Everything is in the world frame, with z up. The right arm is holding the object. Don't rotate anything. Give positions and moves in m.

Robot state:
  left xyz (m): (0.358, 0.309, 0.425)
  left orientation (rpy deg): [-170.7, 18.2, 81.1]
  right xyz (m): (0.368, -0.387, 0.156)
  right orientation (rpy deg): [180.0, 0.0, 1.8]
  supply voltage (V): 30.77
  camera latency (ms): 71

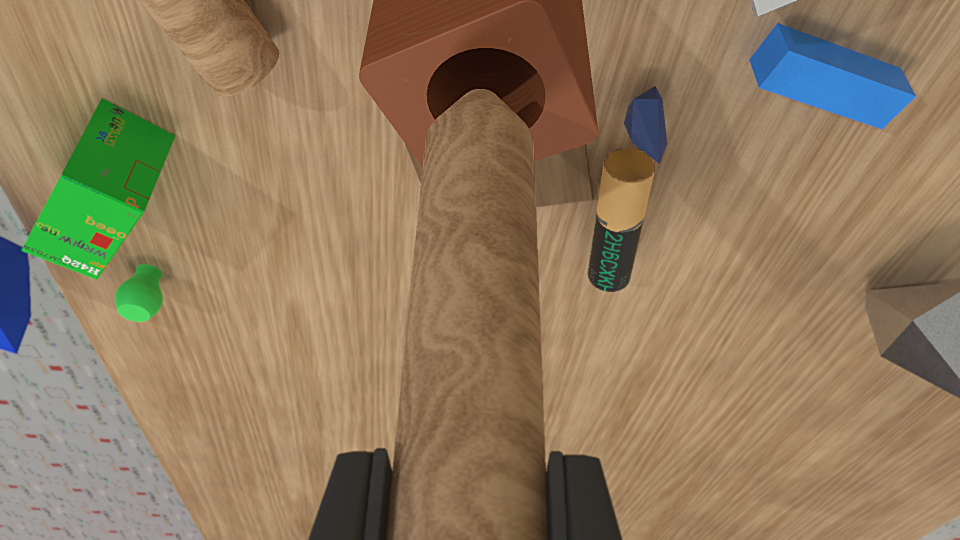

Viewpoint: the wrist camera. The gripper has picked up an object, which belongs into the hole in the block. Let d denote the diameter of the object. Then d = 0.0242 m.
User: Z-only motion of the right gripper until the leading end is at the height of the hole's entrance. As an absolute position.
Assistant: (0.368, -0.387, 0.152)
